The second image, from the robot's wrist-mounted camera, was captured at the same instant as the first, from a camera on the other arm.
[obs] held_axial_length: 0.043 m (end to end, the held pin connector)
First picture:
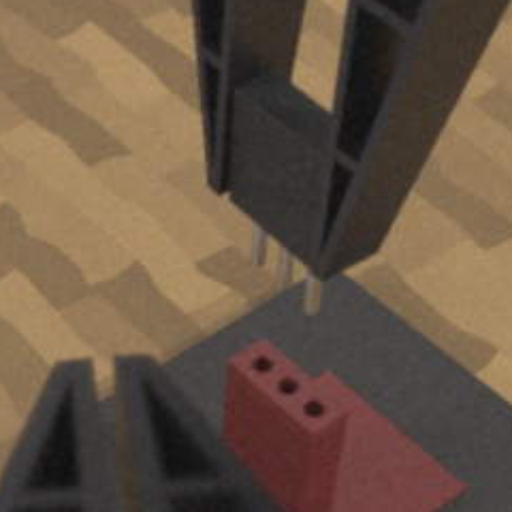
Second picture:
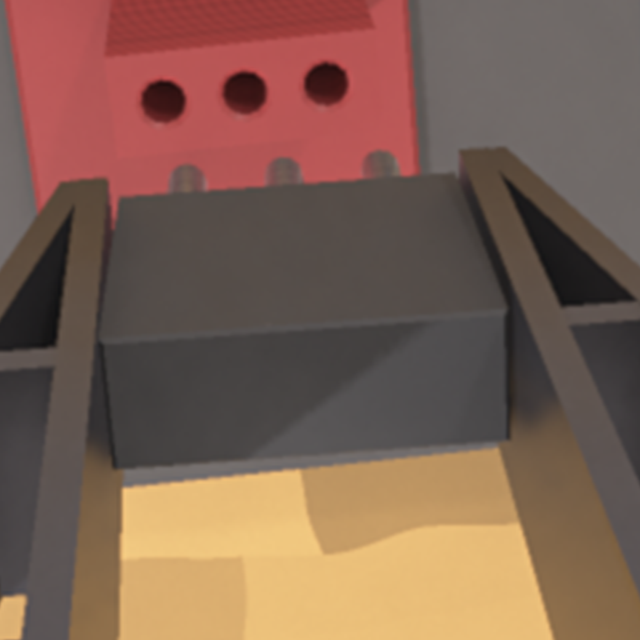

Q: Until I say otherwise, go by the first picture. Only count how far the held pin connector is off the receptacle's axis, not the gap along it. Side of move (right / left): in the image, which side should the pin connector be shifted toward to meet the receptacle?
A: Right
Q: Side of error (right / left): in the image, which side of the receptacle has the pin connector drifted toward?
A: Left
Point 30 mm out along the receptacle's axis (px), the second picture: (257, 205)
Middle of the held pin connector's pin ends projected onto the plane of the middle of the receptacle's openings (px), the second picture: (267, 70)
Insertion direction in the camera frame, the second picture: [-0.04, -0.39, 0.92]
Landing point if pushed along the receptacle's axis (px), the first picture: (272, 383)
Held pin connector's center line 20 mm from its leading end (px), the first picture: (291, 209)
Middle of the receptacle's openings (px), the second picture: (245, 94)
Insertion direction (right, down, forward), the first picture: [0.02, 0.63, 0.77]
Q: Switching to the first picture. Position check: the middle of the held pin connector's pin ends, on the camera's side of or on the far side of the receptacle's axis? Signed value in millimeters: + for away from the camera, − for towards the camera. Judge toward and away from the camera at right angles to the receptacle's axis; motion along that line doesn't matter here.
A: 0.0
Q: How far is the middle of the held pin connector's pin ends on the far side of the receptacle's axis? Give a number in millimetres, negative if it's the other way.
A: 0.0
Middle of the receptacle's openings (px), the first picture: (287, 384)
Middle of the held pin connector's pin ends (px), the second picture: (283, 174)
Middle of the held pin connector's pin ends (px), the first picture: (284, 284)
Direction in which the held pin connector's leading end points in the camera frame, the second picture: [-0.03, -0.36, 0.93]
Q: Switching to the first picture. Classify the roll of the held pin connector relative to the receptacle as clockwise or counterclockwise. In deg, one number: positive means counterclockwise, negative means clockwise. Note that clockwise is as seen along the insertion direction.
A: -2
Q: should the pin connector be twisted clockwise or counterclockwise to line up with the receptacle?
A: counterclockwise
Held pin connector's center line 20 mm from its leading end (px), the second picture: (293, 261)
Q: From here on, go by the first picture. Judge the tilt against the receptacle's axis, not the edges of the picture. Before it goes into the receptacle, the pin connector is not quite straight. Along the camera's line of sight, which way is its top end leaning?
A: Toward the camera
